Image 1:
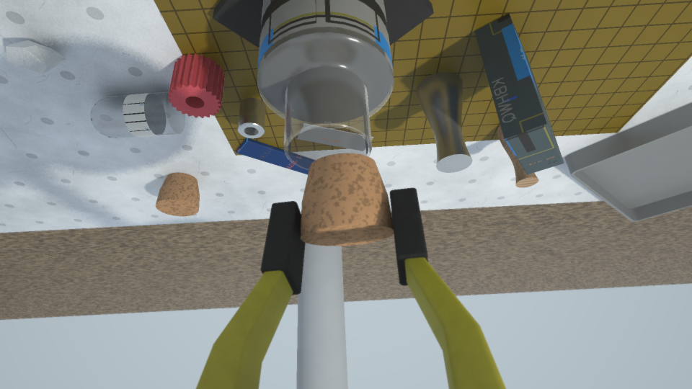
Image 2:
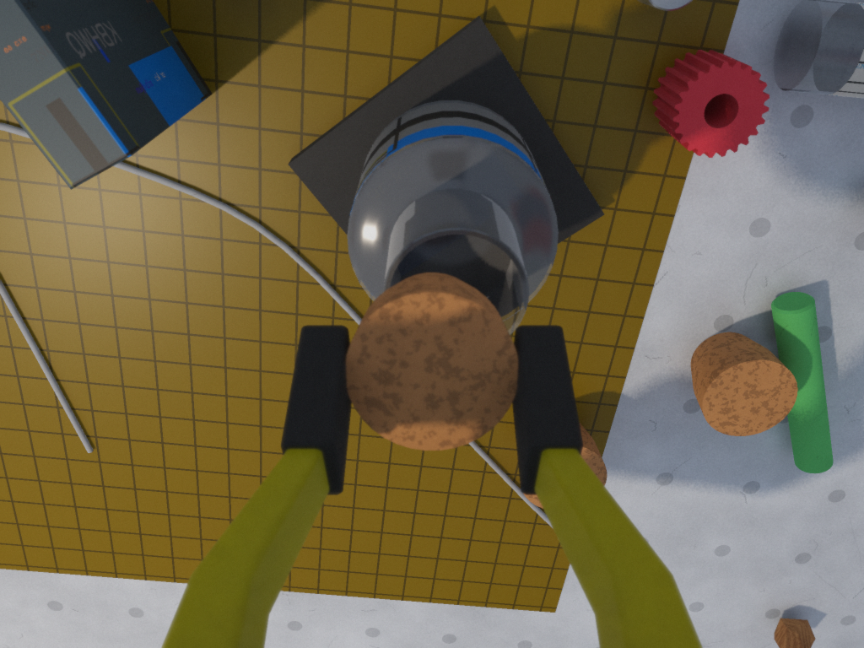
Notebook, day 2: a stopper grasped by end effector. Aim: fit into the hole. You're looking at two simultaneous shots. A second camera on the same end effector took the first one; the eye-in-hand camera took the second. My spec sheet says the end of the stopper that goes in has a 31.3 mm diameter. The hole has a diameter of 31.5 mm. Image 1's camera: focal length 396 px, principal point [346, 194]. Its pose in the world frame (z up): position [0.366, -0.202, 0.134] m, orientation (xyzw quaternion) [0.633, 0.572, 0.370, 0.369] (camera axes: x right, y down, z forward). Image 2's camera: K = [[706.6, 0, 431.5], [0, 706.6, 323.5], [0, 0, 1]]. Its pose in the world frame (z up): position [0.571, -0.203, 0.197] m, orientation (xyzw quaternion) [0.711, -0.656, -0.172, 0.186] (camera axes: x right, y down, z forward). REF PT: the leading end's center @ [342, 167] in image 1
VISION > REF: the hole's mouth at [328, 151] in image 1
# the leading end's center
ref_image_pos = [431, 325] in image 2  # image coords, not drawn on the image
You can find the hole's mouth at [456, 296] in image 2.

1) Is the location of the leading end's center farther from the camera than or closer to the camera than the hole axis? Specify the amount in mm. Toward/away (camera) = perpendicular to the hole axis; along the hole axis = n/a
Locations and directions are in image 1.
Closer, 3 mm
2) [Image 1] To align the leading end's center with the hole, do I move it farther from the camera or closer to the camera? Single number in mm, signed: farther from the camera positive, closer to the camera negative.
3
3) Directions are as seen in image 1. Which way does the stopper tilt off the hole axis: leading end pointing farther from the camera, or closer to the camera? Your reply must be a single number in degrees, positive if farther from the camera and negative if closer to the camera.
-8.4
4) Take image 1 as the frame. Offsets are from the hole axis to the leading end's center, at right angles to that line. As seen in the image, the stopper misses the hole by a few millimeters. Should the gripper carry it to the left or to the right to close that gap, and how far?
To the left, 5 mm
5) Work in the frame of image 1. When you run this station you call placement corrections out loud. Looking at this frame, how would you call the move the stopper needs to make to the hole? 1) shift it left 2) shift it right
1
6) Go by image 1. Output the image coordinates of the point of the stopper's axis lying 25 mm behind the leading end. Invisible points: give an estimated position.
[347, 232]
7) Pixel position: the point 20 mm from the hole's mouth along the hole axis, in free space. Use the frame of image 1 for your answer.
[329, 196]
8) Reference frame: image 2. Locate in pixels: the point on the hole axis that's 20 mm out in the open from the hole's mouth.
[459, 340]
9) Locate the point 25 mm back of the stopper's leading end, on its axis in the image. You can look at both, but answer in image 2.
[432, 371]
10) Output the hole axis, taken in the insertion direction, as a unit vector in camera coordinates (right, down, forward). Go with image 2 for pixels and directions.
[0.00, -0.49, 0.87]
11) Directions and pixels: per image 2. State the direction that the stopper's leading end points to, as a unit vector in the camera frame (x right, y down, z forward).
[0.00, -0.36, 0.93]
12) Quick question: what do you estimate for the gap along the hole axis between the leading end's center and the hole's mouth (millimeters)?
9 mm
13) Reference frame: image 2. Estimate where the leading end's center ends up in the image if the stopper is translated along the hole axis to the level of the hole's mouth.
[431, 305]
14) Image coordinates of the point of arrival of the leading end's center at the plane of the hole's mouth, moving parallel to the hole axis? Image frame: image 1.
[341, 146]
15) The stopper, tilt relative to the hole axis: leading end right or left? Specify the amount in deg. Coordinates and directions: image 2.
Left, 0.4°
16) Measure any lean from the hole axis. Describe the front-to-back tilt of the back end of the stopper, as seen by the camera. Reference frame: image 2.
Leaning toward the camera
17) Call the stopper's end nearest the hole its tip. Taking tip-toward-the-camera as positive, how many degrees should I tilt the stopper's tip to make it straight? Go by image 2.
8.5 degrees
